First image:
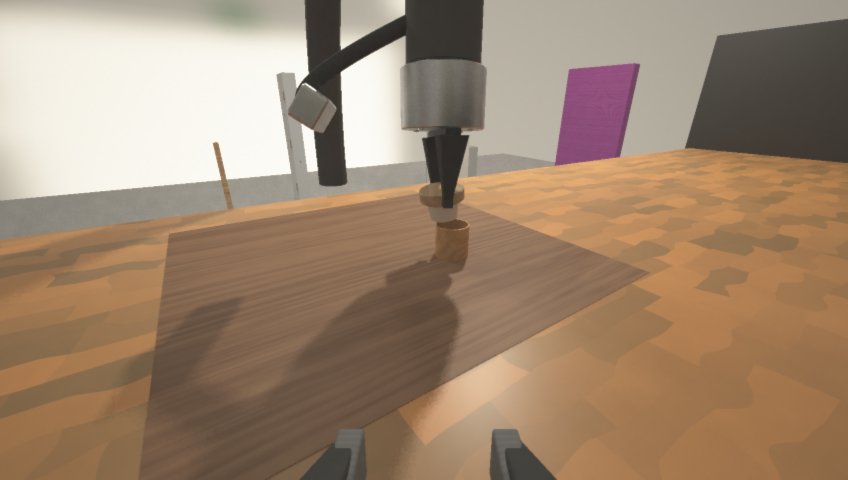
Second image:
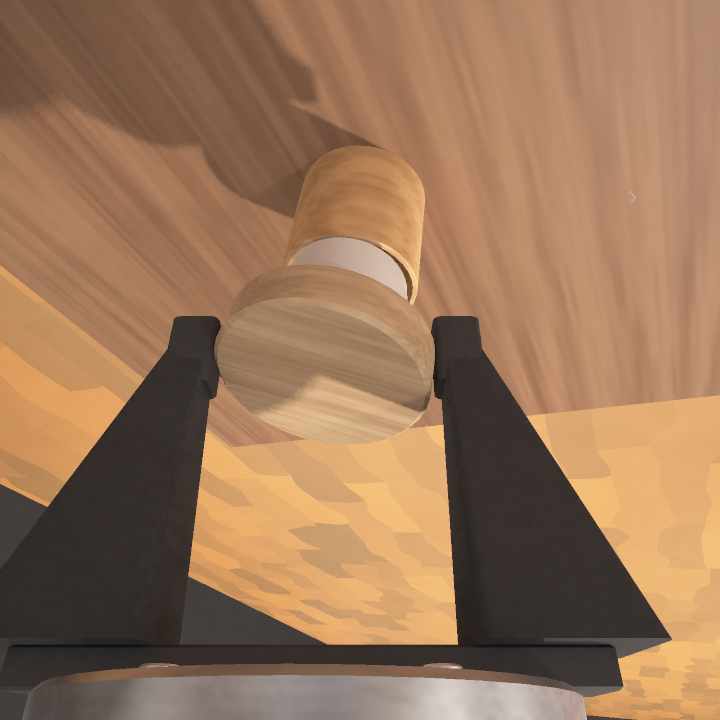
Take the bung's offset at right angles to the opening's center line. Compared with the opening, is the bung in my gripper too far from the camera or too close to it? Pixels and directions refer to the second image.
It's too close to the camera.
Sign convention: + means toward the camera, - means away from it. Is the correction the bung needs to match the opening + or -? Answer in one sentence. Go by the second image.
The correction is -.
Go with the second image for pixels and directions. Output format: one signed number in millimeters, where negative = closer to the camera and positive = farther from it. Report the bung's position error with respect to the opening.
-9.1
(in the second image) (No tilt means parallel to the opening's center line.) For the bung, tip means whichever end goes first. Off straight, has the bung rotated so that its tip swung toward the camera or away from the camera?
Away from the camera
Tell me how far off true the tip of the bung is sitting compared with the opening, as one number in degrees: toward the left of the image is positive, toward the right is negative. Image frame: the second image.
-4°
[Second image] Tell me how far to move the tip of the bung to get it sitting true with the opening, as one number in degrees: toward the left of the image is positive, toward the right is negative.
4°
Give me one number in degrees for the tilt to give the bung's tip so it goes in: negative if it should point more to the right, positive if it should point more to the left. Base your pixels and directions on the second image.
+4°
